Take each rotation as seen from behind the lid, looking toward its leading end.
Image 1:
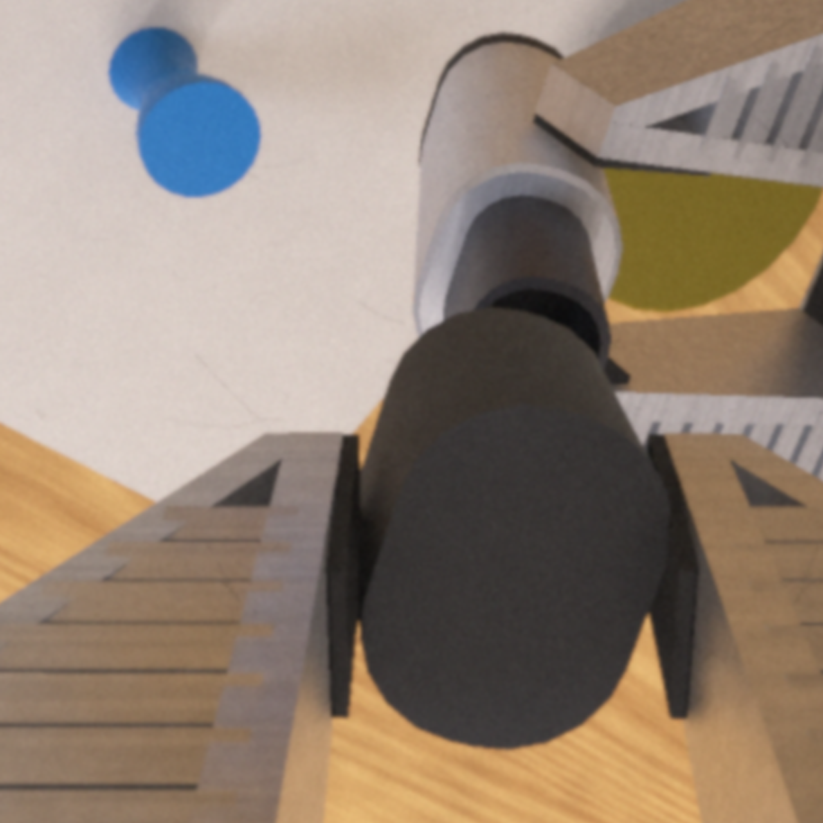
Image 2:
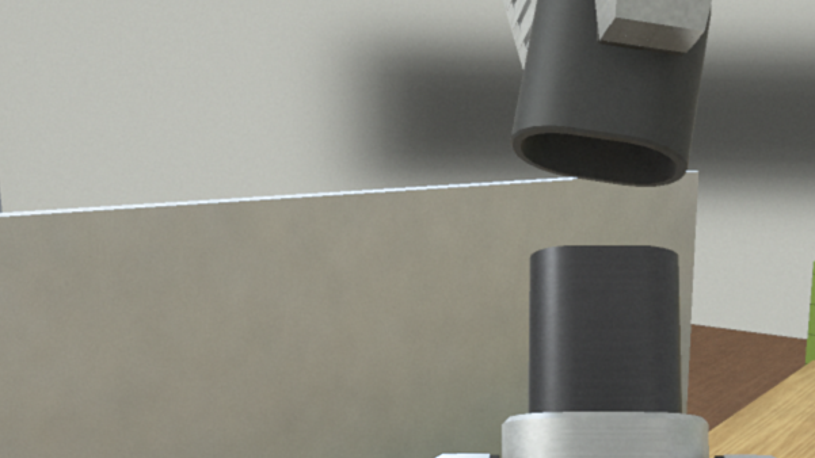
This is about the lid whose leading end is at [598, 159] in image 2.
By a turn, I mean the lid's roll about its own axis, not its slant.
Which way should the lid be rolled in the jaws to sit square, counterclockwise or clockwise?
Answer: counterclockwise
